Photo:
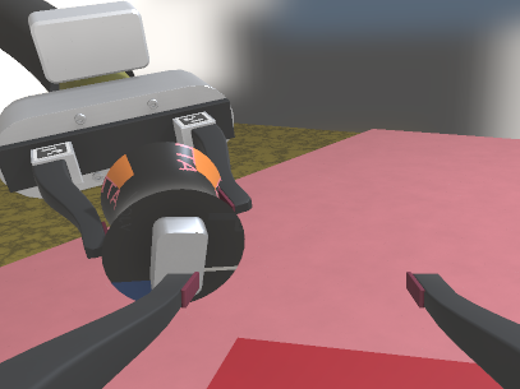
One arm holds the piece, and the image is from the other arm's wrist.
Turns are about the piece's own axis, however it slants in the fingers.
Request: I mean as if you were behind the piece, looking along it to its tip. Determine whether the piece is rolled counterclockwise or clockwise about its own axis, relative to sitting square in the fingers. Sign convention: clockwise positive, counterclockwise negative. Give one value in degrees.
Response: -14
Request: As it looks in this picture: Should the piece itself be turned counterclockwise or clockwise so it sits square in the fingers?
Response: Counterclockwise
